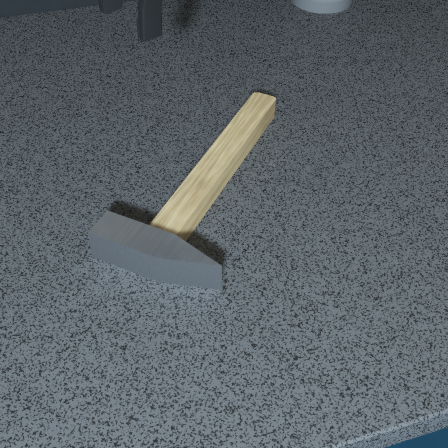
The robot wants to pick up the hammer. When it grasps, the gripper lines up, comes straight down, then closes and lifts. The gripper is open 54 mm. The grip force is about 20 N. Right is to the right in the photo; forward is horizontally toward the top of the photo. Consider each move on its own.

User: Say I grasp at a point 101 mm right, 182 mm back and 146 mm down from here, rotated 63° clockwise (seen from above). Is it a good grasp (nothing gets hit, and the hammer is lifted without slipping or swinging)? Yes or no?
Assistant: No

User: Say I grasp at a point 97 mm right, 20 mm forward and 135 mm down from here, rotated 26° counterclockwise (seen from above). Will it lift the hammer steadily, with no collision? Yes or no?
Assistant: No

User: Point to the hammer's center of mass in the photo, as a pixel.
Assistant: (156, 239)

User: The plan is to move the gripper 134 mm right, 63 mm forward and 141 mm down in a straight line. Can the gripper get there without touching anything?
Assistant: No
